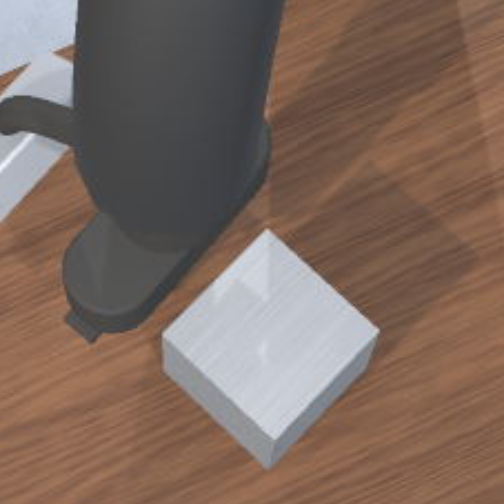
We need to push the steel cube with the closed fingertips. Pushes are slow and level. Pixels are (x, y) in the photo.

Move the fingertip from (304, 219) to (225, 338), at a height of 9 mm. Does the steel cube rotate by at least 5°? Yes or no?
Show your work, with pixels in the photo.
In the photo, it goes mostly down.
The center of mass is at (267, 351). Projected to the push's height, it's at (265, 363).
The push's line passes left of the center of mass.
Pushing down, left of the center of mass, turns it counterclockwise.
Answer: Yes
